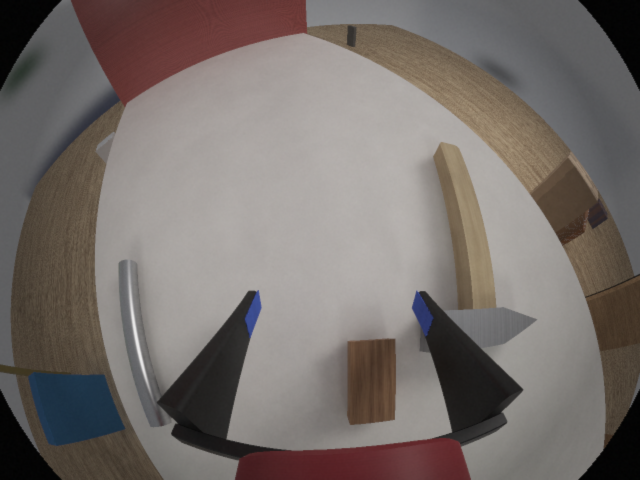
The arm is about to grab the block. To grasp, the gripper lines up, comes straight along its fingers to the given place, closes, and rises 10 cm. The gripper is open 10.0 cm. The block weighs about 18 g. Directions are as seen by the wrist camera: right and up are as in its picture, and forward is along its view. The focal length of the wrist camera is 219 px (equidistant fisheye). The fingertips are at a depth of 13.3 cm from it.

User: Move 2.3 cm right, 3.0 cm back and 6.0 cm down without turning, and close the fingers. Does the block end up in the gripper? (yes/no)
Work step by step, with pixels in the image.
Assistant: Open fingertips: (293, 404) and (448, 390)
Their height above the table: 2.6 cm
Way in: clear.
Between the pads: nothing. They close 0.6 cm to the side of it.
Answer: no

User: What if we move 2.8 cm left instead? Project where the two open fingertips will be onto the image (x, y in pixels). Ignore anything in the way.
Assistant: (221, 296) and (373, 302)

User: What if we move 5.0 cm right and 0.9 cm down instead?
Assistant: (338, 313) and (470, 304)

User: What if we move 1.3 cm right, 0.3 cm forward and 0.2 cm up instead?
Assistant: (280, 296) and (428, 294)

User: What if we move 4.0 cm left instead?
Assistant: (205, 295) and (354, 302)
